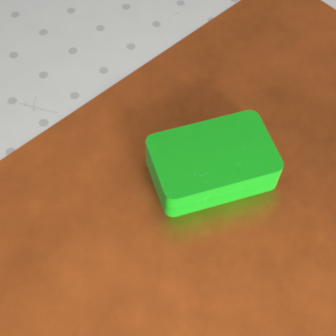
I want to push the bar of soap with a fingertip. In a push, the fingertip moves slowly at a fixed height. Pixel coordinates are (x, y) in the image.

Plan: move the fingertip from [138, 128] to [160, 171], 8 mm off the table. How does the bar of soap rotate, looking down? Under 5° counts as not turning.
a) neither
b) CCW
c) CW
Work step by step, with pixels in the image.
In the image, it goes mostly down.
The center of mass is at [212, 162]. Projected to the push's height, it's at [211, 166].
The push's line passes left of the center of mass.
Pushing down, left of the center of mass, turns it counterclockwise.
Answer: b
